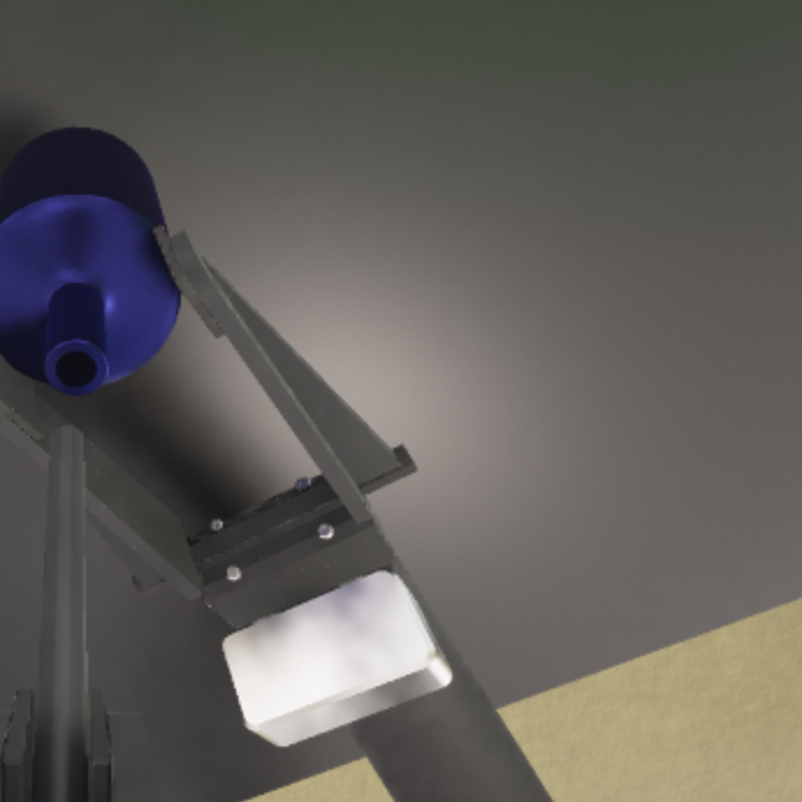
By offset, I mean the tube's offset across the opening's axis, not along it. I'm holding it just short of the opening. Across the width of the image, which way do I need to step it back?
To the right.
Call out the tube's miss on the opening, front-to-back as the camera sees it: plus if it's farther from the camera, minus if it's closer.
+17.5 mm
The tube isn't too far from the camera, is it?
Yes, it is.
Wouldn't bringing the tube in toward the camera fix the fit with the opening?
Yes
